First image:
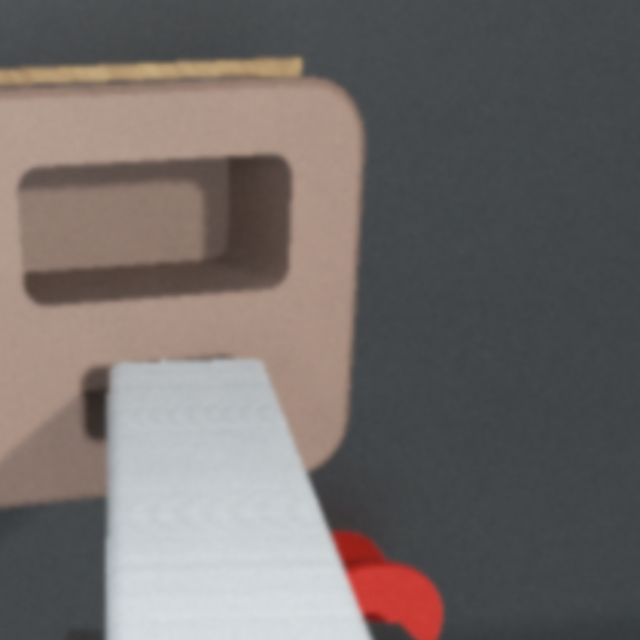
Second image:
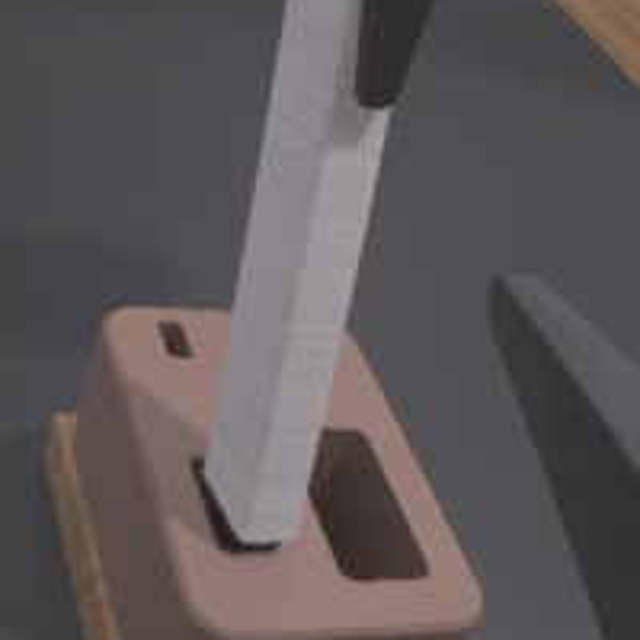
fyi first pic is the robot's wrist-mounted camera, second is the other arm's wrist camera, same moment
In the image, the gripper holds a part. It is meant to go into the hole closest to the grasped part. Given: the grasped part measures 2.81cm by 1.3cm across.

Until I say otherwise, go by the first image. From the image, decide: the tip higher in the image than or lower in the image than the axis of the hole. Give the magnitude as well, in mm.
Higher, 1.4 mm
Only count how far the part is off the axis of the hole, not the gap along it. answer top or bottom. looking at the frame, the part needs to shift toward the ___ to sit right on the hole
bottom
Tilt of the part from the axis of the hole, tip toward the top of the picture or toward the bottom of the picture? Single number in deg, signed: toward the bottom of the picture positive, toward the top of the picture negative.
-3
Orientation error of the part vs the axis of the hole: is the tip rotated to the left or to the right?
Right
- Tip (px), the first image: (186, 396)
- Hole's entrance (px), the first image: (161, 401)
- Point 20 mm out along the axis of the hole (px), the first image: (190, 430)
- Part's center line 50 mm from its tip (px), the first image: (205, 502)
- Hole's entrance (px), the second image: (233, 501)
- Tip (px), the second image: (248, 503)
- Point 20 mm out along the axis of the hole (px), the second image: (259, 434)
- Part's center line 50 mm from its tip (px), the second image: (291, 292)
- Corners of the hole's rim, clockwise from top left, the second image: (189, 455), (244, 456), (279, 549), (221, 549)
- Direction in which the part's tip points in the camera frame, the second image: [-0.13, 0.89, 0.43]
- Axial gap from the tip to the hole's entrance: 3.3 mm
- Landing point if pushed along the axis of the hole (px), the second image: (243, 514)
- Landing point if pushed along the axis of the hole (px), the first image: (182, 392)
